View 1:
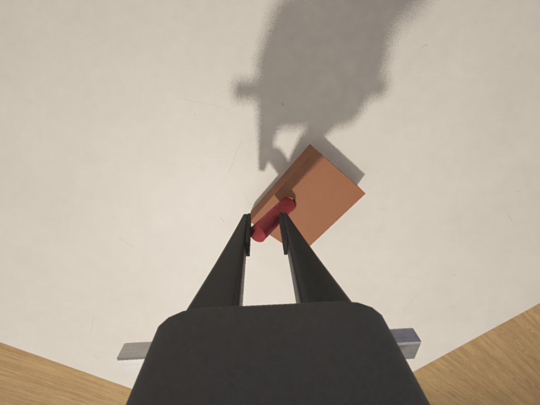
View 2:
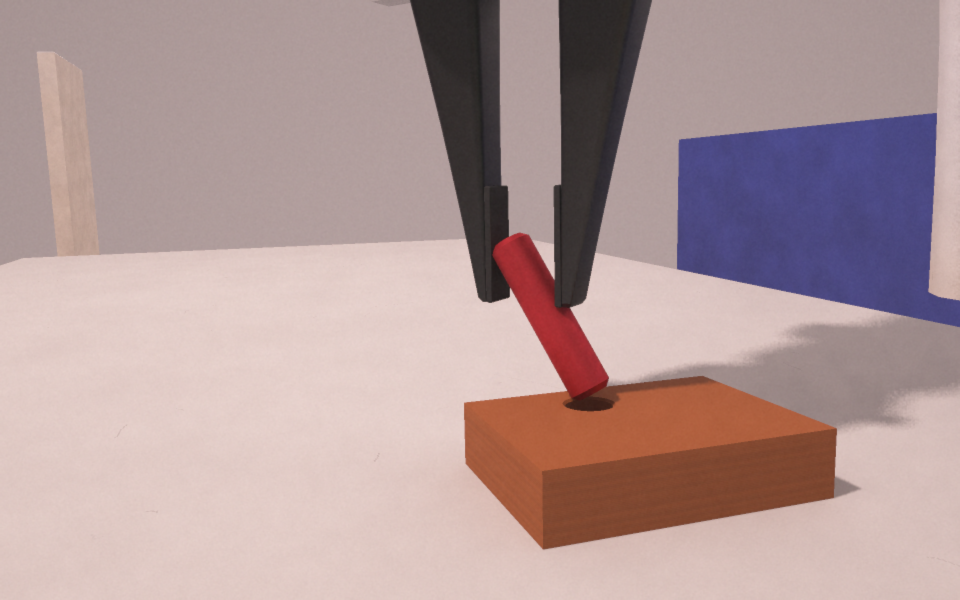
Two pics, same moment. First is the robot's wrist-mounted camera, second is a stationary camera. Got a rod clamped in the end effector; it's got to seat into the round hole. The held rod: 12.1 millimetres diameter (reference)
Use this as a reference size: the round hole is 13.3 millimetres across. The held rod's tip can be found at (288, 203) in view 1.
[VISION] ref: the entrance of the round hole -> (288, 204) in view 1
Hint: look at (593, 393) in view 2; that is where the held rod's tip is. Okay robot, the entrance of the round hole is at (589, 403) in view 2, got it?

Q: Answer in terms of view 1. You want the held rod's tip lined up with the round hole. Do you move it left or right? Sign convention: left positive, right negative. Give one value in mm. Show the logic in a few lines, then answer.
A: Tip at (288, 203), round hole at (288, 204)
Gap along the axis ≈ 2.4 mm
Pushed straight in, it lands at (288, 201)
Its miss has a component of 0.9 px right
Scale that way ≈ 1.23 px/mm
Offset = 0.9 / 1.23 = 0.7 mm
Final answer: 0.7
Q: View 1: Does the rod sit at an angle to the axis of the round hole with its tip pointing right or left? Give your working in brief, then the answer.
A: Tip at (288, 203)
30 mm back along its center line: (270, 220)
If it were straight, that would be at (293, 222)
The difference has a component of 22.1 px left
At about 1.44 px/mm, that's 22.1 / 1.44 = 15.3 mm
Its tail end leans asin(15.3 / 30) = 31° that way, so its tip points right
Final answer: Right
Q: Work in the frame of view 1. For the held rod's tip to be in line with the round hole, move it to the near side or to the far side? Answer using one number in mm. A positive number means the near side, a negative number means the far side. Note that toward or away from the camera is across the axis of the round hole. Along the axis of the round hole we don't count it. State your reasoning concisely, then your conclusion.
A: View 1: tip at (288, 203), round hole at (288, 204)
View 2: tip at (593, 393), round hole at (589, 403)
Let g be the gap along the axis, d the offset away from view 1's camera, and s the offset to the right in view 1
s ≈ 0.8 mm
In view 1 it looks -1.0 mm out along the axis: 0.46 g + 0.89 d = -1.0
In view 2 it looks 2.9 mm out along the axis: 0.96 g - 0.27 d - 0.05 s = 2.9
Solving: g = 2.4 mm, d = -2.4 mm
Final answer: -2.4
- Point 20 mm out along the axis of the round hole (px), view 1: (291, 216)
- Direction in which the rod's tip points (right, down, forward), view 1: [0.48, -0.41, 0.77]
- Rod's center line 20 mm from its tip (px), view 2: (558, 331)
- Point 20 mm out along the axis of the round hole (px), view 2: (588, 333)
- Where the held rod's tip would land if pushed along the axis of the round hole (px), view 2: (593, 401)
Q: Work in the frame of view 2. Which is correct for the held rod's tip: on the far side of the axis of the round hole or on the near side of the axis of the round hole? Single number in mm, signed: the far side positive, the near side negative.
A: 2.2
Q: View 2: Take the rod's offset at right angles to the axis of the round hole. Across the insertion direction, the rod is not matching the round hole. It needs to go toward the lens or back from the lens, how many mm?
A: Toward the lens, 2.2 mm.
